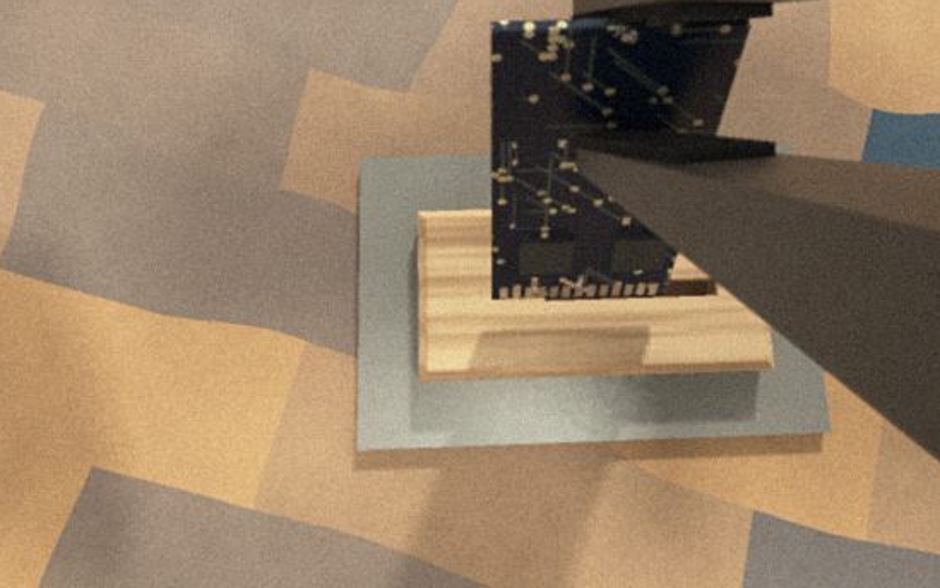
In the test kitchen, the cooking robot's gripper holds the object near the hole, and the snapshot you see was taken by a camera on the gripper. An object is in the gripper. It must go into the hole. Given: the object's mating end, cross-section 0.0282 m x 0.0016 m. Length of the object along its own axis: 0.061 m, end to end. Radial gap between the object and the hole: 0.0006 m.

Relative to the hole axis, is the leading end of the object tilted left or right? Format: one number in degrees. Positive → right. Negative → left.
1
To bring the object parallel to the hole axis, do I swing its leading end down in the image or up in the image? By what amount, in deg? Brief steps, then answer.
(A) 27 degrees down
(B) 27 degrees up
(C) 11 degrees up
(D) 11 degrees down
Leading end at (577, 293)
50 mm back along its center line: (610, 89)
If it were straight, that would be at (635, 285)
The difference has a component of 202.7 px up in the image
At about 8.99 px/mm, that's 202.7 / 8.99 = 22.5 mm
Its tail end leans asin(22.5 / 50) = 27° that way, so its leading end points down in the image
So: B
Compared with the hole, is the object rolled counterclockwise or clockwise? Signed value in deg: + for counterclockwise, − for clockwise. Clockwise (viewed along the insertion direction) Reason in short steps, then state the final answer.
Across its leading end, its midline runs from (491, 296) to (663, 290)
Matched to the hole, that would run from (491, 296) to (663, 290)
So it's rolled about 0°
So: 0
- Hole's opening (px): (631, 290)
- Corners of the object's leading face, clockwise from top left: (491, 291), (663, 286), (664, 295), (491, 300)
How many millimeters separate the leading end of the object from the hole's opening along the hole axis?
Unclear from nearly end-on: about 3 to 18 mm. A side view would settle it.
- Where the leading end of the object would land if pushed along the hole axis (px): (573, 293)
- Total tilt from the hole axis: 27 degrees
